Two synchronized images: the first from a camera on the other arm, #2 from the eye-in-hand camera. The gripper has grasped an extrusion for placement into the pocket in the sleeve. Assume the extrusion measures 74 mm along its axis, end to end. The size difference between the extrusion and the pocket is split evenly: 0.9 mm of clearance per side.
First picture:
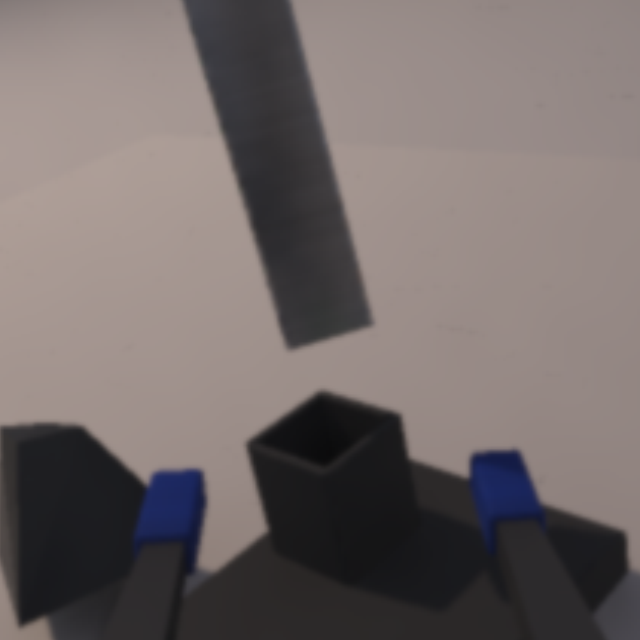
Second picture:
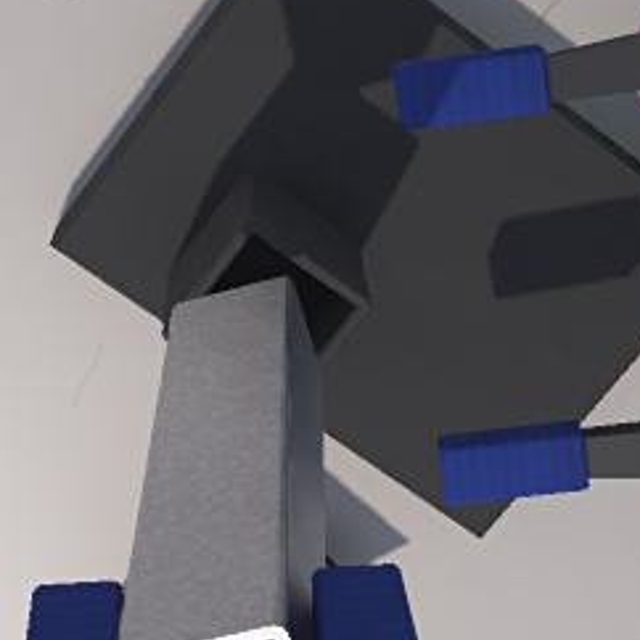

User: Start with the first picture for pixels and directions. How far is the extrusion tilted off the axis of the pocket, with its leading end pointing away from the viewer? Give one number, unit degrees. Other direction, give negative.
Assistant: -3
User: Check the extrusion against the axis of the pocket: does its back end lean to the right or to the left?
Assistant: left
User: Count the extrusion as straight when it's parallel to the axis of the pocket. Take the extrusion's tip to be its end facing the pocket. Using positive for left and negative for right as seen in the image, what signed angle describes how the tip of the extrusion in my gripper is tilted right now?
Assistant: -3°
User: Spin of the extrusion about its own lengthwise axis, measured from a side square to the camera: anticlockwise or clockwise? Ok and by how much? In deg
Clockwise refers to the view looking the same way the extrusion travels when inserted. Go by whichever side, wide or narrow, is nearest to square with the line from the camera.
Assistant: anticlockwise, 3 degrees
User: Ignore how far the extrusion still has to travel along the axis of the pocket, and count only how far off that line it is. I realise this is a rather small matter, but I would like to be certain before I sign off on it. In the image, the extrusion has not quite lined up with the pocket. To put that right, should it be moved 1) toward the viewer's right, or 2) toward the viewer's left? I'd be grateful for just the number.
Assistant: 2
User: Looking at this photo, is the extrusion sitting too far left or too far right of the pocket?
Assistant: It's sitting too far right.
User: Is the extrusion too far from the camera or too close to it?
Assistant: Too far from the camera, by 2 mm.
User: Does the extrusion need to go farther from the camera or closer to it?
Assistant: Closer to the camera, by 2 mm.
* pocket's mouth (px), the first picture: (323, 428)
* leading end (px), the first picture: (324, 322)
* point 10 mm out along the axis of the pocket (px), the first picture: (312, 378)
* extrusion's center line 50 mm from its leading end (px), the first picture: (240, 21)
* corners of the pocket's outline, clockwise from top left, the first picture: (256, 440), (321, 394), (390, 415), (325, 465)
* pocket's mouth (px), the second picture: (266, 320)
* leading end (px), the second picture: (248, 345)
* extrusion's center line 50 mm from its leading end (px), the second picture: (232, 563)
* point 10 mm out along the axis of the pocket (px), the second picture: (268, 347)
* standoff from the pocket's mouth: 19 mm
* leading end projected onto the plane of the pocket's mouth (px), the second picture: (246, 294)
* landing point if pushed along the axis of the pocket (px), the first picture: (344, 418)
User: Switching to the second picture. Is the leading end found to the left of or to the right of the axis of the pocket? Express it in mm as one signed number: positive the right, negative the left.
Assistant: -2
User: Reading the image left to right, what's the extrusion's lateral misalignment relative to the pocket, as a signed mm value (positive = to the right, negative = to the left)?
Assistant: -2 mm
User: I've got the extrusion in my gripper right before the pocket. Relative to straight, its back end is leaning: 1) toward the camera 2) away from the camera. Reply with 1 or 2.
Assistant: 2
